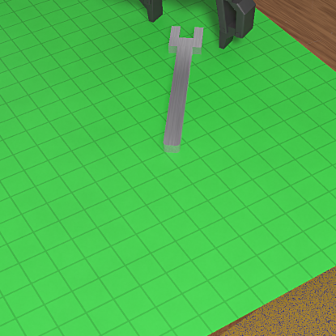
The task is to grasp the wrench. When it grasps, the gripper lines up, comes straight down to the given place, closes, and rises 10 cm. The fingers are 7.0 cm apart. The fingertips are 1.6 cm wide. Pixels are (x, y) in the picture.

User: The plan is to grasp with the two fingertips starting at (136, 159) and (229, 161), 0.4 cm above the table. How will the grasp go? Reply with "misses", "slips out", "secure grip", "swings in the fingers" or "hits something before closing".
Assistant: misses
